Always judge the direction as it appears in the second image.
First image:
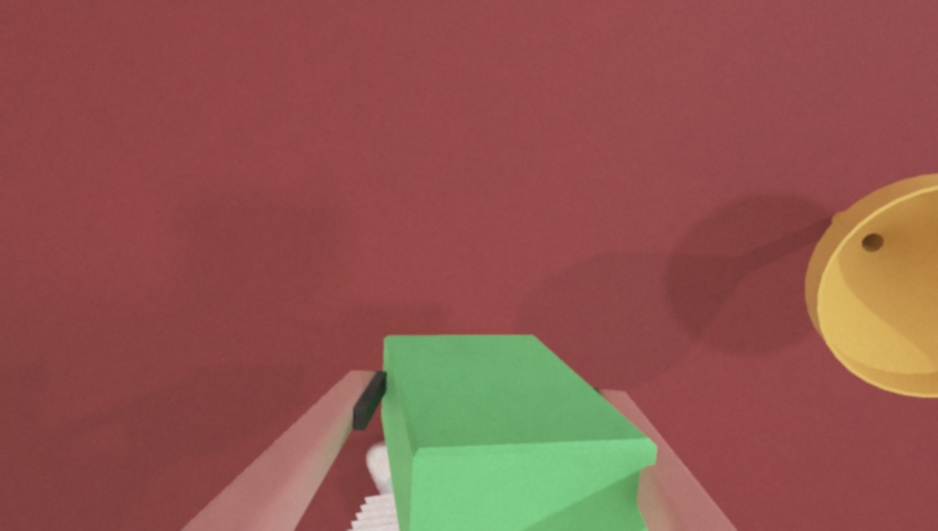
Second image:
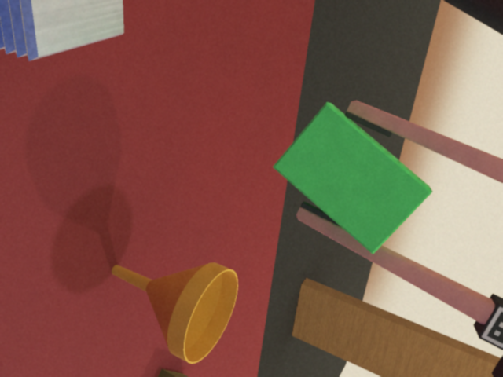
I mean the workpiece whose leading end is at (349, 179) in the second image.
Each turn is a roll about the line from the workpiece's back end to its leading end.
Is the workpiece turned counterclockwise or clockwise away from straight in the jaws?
Clockwise
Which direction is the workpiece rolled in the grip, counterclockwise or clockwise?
Clockwise
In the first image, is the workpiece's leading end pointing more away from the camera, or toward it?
Away
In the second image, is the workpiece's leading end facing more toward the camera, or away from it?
Toward
